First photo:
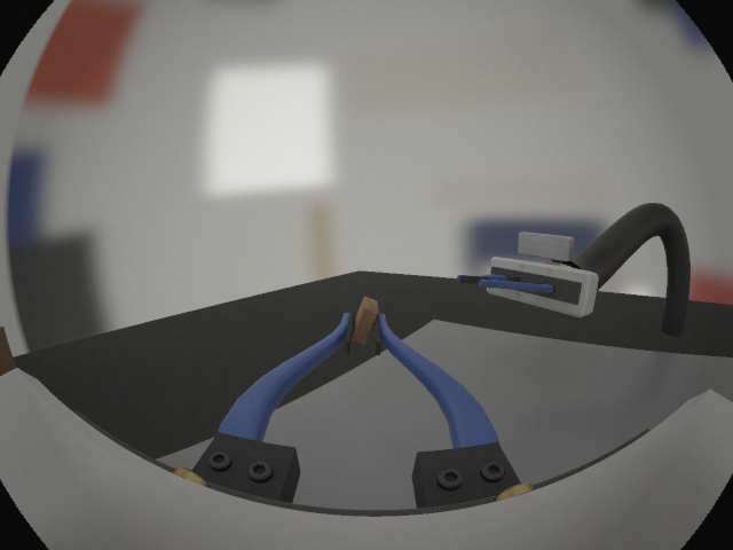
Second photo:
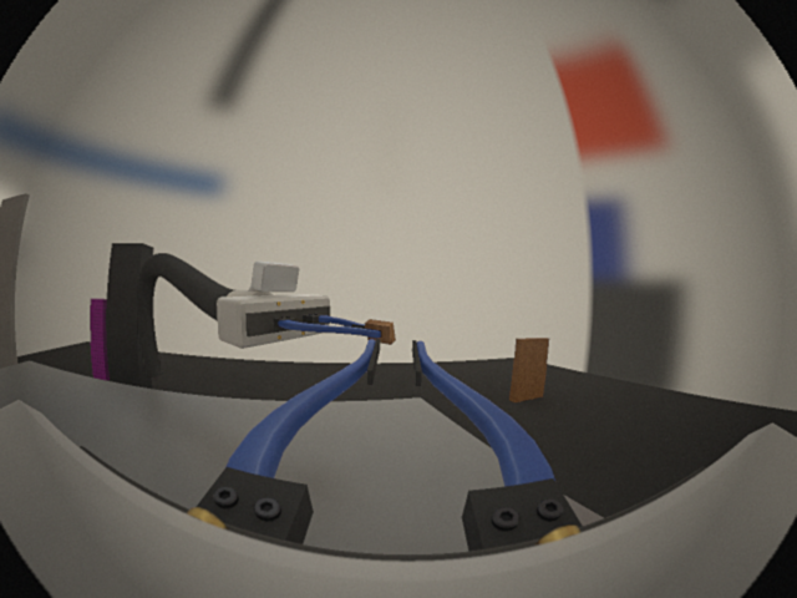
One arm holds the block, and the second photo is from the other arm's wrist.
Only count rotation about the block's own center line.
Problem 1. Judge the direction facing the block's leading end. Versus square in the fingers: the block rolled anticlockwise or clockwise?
Anticlockwise
